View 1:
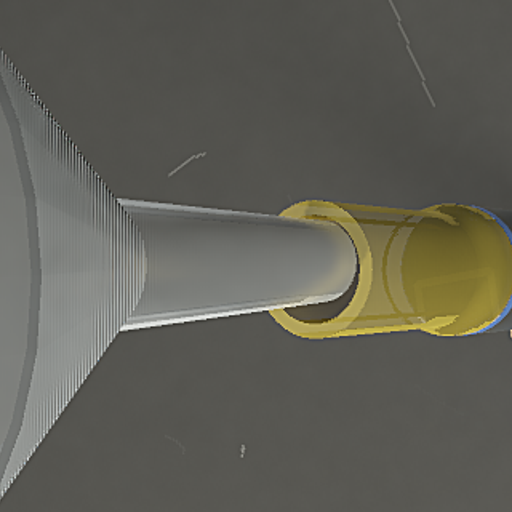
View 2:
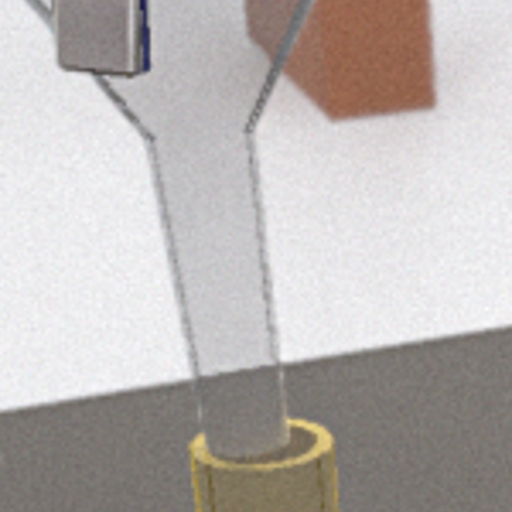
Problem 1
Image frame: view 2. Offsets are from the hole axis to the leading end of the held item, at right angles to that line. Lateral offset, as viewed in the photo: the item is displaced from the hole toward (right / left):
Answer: Left
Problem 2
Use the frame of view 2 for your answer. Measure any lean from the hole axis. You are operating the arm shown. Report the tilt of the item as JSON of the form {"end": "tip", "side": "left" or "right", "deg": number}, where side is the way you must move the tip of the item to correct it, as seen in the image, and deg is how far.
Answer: {"end": "tip", "side": "left", "deg": 3}
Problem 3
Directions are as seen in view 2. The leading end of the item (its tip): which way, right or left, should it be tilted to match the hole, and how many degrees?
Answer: Left, 3°
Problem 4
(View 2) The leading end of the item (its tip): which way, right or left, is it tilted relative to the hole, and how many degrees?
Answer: Right, 3°
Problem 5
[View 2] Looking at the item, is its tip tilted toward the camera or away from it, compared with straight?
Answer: toward
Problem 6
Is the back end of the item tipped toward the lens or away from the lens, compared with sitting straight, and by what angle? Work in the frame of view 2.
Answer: Away from the lens, 2°
